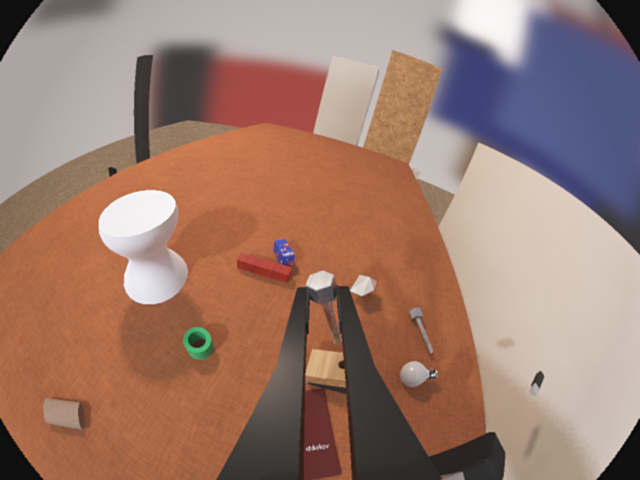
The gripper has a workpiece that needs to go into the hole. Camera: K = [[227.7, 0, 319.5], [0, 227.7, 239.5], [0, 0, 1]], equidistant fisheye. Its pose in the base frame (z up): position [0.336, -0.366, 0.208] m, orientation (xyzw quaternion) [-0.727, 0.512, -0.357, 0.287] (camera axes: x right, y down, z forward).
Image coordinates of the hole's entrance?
[343, 364]
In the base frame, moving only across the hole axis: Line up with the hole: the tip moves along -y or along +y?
-y
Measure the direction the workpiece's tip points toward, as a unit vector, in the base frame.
[-0.02, -0.44, -0.90]
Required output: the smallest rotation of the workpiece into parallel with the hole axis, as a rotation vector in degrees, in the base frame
[6, -1, 0]
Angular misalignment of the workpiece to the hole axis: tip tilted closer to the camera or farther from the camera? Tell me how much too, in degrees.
3 deg closer
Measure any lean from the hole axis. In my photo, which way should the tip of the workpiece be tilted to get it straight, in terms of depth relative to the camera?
Away from the camera
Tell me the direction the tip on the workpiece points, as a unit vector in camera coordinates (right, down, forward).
[0.21, 0.85, 0.48]
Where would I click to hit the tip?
[338, 343]
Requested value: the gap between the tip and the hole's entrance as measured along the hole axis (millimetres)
37.2
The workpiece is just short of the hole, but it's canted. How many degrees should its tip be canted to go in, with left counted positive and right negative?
+5°
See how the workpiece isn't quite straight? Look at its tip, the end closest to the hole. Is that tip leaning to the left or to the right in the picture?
Right
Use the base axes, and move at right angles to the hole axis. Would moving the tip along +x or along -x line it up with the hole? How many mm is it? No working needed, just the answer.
0.7 mm +x
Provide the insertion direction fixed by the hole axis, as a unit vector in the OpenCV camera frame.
[0.12, 0.84, 0.53]
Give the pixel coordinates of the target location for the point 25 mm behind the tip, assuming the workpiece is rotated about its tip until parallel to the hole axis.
[335, 323]
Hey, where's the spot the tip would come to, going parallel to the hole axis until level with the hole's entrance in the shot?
[341, 365]
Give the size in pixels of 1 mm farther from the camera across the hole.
1.0
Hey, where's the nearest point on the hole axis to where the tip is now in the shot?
[341, 342]
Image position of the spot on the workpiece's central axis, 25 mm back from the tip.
[332, 323]
